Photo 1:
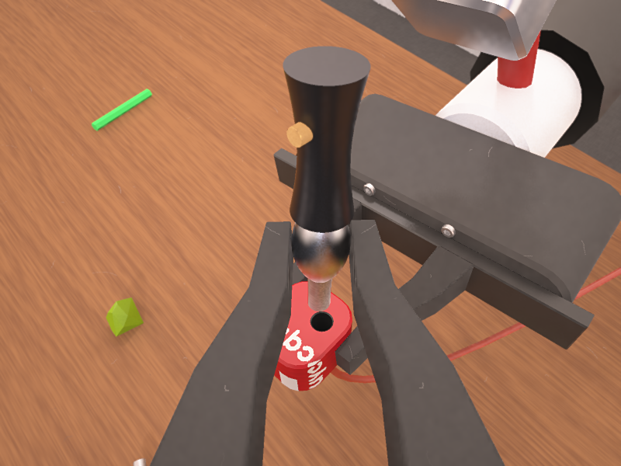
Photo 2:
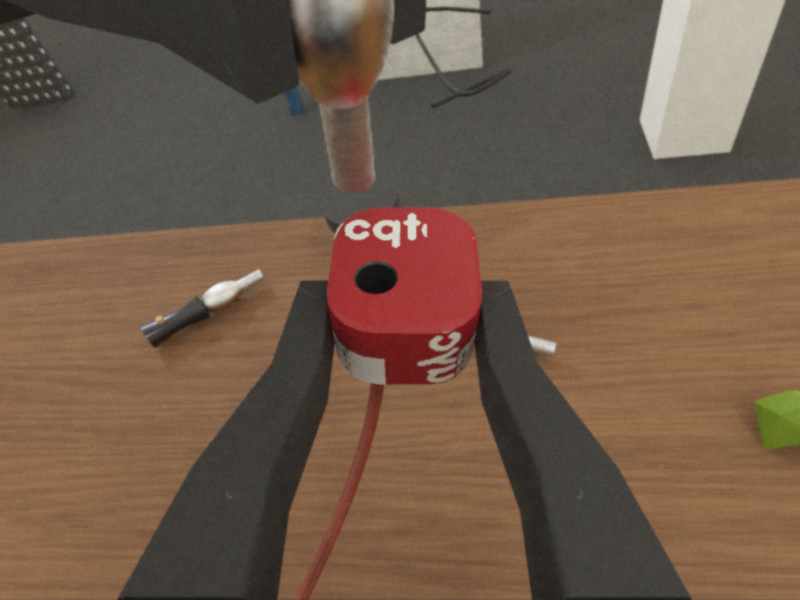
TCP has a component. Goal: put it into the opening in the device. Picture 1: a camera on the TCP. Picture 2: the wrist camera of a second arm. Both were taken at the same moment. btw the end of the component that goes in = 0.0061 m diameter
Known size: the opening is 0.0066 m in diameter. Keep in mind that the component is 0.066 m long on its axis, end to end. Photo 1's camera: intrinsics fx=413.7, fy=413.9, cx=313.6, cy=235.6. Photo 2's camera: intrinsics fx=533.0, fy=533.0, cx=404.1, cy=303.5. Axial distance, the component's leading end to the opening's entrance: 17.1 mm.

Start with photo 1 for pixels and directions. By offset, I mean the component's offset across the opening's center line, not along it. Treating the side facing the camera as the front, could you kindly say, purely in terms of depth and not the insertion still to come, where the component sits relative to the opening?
In front of it

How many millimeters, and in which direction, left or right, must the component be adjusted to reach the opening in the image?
1 mm, right

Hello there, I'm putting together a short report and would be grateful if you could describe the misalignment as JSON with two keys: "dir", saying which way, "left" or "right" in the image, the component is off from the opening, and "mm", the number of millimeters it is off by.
{"dir": "left", "mm": 1}

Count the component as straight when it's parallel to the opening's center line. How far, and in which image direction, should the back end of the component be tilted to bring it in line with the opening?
2° to the left

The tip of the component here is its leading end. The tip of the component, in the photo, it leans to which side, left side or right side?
left

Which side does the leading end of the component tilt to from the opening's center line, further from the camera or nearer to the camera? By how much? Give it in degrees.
0°
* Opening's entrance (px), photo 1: (321, 321)
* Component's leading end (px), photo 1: (318, 302)
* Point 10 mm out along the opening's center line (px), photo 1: (321, 303)
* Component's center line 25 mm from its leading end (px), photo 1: (320, 240)
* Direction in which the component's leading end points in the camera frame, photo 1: [-0.01, 0.68, 0.73]
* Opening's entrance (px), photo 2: (376, 277)
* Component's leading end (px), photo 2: (354, 179)
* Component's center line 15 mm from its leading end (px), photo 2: (341, 82)
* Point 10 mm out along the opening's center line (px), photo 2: (373, 233)
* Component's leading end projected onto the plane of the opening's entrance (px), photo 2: (361, 260)
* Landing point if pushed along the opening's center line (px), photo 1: (320, 334)
